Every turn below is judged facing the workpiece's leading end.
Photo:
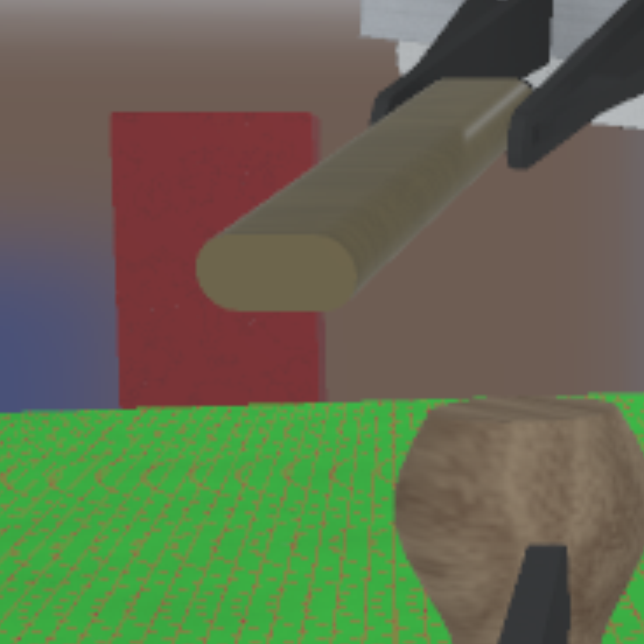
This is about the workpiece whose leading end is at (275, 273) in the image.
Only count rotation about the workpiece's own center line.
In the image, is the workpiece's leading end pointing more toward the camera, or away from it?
Toward

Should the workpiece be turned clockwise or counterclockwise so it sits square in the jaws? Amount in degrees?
Clockwise, 7°

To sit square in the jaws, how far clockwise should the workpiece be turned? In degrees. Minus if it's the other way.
7
